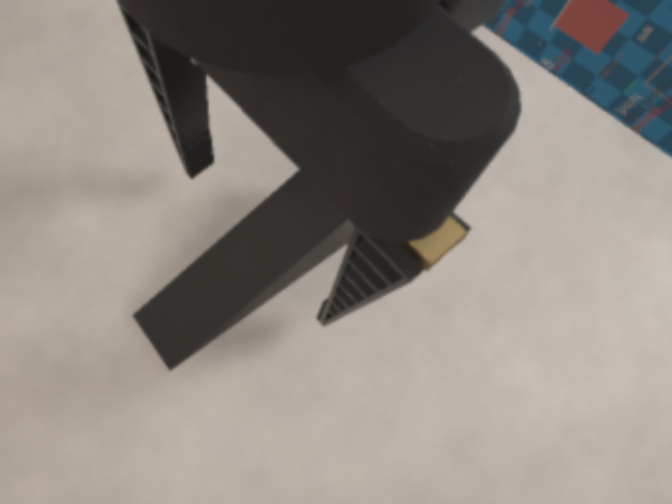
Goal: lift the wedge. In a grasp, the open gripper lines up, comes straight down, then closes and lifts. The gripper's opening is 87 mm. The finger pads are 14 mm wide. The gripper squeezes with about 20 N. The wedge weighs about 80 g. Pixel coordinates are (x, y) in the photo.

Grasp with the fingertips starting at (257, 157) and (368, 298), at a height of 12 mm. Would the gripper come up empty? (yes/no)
no
